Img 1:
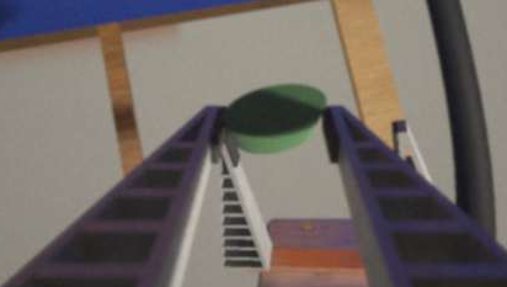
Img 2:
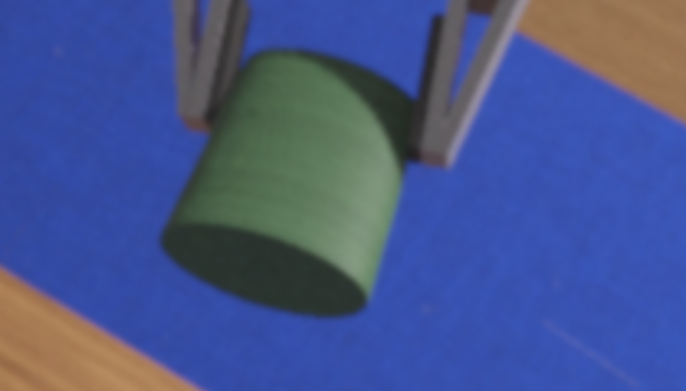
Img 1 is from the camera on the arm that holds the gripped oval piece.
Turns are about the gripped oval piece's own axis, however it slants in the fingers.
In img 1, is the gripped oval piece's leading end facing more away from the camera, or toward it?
away

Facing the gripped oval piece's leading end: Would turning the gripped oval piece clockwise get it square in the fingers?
no

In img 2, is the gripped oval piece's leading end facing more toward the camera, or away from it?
toward
